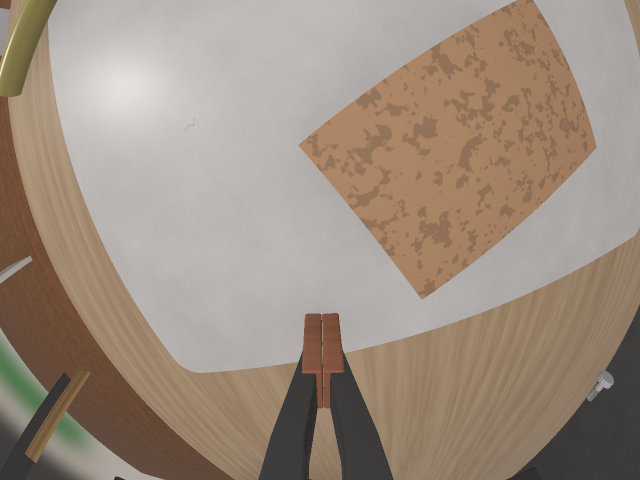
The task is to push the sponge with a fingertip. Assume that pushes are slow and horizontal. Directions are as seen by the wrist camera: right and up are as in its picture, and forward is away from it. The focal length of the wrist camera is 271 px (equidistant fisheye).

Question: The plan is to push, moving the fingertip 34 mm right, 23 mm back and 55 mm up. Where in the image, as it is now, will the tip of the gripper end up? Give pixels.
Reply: (413, 210)

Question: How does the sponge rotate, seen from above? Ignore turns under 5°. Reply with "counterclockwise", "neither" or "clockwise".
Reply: neither

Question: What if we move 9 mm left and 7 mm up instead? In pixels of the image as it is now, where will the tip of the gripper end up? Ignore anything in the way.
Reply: (302, 320)

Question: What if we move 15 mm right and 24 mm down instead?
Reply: (353, 377)
